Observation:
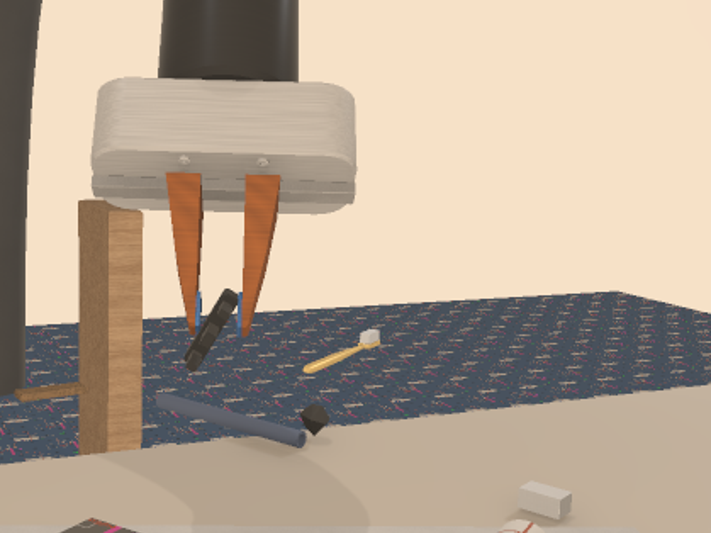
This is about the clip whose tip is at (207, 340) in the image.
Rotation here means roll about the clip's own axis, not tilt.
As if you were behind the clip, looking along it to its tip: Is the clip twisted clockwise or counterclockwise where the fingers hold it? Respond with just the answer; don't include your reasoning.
Counterclockwise
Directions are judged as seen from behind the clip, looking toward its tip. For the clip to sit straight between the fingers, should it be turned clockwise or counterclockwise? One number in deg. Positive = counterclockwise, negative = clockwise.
-30.1
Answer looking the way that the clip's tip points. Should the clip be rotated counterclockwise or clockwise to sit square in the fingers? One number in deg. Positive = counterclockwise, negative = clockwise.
-30.1
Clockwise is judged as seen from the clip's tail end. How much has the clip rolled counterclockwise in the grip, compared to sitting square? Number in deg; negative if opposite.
30.1
